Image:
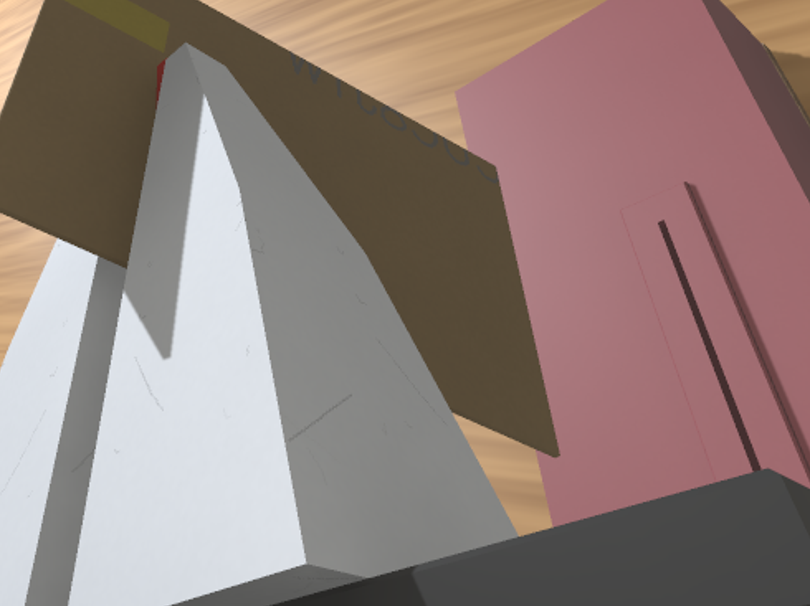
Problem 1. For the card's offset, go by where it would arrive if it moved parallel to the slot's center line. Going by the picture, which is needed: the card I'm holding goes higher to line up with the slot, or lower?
higher

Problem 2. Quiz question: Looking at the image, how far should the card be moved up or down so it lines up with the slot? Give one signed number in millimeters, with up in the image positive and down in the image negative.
+8.2 mm

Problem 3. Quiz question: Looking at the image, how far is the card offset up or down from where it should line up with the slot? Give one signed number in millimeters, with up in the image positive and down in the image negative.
-8.2 mm

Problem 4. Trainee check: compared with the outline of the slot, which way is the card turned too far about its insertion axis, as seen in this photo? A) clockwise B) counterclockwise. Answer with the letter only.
B

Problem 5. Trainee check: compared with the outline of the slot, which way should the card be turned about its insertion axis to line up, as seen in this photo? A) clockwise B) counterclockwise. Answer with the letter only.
A

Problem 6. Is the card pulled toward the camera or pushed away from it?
pushed

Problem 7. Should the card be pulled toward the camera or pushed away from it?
pulled

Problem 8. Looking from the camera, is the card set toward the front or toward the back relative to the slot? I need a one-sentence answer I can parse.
It is set toward the back.

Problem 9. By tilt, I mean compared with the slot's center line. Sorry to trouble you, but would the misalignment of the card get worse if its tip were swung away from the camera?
No
